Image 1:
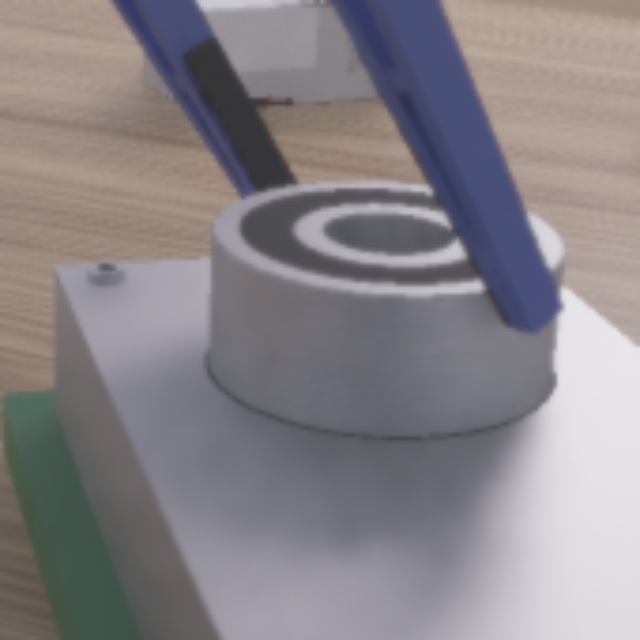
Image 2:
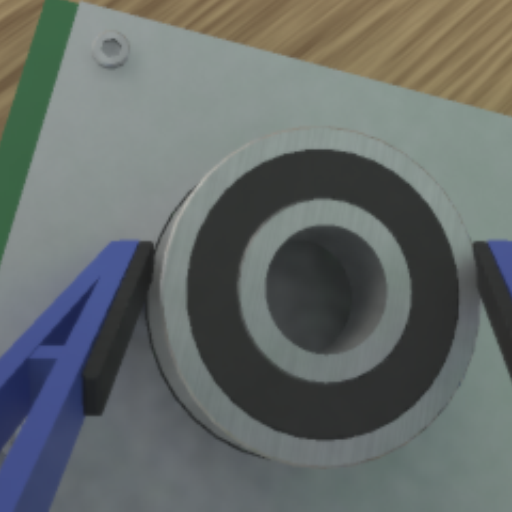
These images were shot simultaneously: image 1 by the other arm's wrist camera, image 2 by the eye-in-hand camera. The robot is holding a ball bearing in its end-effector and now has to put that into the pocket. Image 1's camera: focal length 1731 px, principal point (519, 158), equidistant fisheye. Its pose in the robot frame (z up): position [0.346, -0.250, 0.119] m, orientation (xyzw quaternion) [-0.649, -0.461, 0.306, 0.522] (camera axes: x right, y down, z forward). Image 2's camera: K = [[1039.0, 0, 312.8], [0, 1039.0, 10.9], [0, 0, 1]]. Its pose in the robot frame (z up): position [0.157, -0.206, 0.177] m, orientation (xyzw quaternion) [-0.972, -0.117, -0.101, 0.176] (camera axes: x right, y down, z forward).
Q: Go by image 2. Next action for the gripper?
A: It's lined up and straight, so push it straight in.
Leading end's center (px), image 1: (381, 362)
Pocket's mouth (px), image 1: (381, 364)
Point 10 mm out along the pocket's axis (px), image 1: (386, 276)
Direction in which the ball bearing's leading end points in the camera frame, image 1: [-0.08, 0.96, 0.27]
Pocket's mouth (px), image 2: (297, 297)
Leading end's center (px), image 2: (297, 297)
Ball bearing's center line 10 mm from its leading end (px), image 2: (316, 291)
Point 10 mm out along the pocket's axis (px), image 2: (317, 291)
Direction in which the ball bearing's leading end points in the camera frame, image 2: [-0.24, 0.32, 0.92]
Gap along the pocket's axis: 0.2 mm
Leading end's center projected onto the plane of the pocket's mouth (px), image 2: (297, 297)
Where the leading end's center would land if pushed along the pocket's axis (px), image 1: (381, 364)
